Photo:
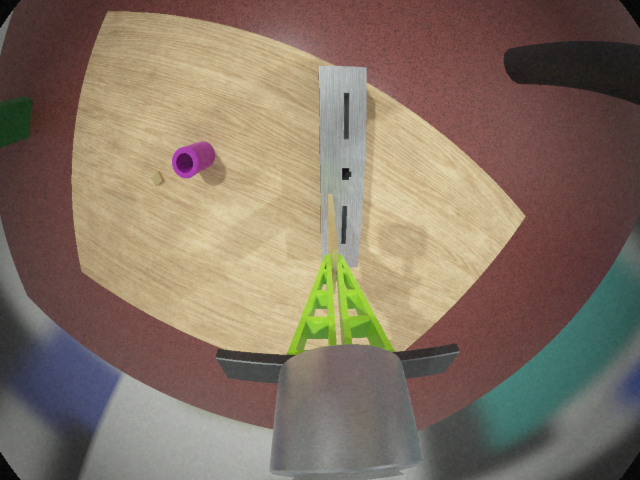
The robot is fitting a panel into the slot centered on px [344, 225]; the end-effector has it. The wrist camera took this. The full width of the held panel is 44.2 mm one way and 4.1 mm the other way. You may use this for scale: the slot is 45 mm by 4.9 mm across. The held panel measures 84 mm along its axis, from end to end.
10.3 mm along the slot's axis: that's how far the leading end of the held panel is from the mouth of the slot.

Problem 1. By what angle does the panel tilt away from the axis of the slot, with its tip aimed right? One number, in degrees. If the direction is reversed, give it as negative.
1
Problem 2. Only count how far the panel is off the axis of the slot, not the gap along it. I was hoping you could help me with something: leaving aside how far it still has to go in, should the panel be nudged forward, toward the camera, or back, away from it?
back
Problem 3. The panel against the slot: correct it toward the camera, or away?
away
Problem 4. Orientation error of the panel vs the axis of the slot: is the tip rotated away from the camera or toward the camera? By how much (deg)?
7° toward
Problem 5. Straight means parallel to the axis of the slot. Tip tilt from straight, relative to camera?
7° toward the camera.
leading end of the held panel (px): (329, 214)
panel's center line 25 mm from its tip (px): (330, 228)
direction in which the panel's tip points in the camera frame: [0.00, -0.59, 0.81]
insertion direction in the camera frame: [0.00, -0.49, 0.87]
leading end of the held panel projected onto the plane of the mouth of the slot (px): (329, 210)
